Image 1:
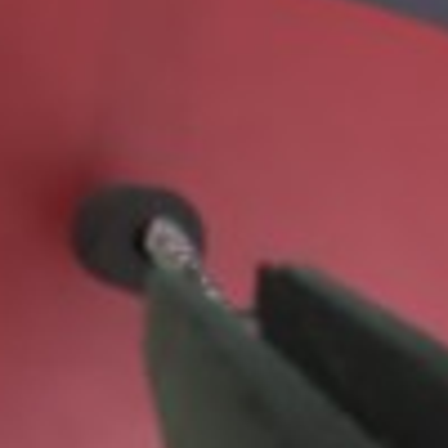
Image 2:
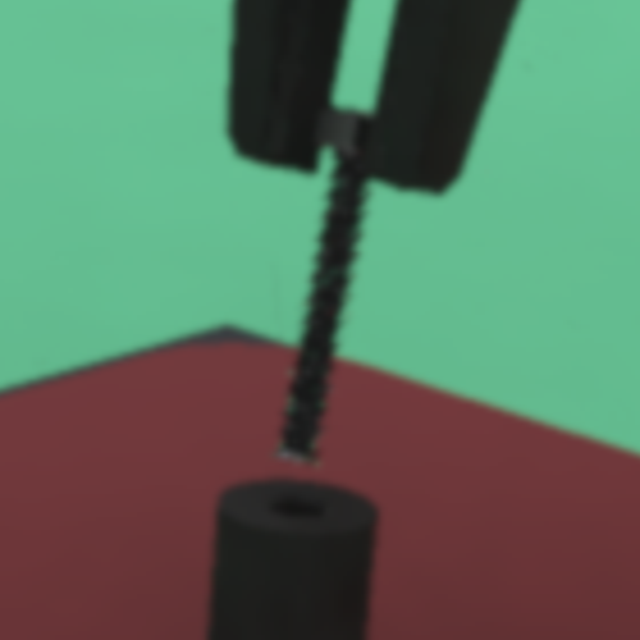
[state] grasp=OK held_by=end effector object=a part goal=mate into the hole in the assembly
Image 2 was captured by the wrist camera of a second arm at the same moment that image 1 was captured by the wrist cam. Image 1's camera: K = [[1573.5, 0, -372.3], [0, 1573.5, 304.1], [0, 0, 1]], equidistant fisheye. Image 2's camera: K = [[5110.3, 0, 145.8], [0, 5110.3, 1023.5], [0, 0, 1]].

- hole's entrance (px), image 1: [153, 242]
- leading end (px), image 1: [162, 236]
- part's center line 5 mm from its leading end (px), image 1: [178, 261]
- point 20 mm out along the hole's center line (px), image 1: [217, 258]
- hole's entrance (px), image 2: [297, 505]
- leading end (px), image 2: [295, 460]
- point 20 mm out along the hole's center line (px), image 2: [325, 172]
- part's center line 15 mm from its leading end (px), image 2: [345, 204]
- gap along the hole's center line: 2.9 mm
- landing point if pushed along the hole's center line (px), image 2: [291, 508]
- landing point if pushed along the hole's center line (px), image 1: [154, 234]
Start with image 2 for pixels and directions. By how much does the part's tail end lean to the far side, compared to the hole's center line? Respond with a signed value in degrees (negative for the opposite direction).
19
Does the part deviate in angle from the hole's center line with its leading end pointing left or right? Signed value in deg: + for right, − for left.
-6
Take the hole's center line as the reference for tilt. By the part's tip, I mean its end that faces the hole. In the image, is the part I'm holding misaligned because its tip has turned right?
No
